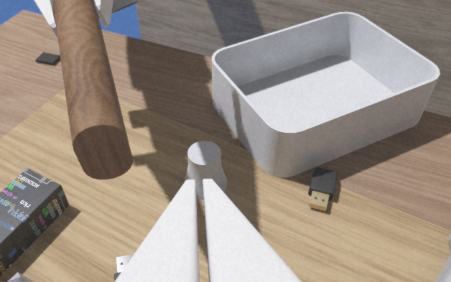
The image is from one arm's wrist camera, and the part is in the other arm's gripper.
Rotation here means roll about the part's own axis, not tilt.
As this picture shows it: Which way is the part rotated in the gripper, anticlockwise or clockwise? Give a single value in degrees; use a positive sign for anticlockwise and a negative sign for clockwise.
-9
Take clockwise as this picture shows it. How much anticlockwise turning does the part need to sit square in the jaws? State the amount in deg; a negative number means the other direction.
9
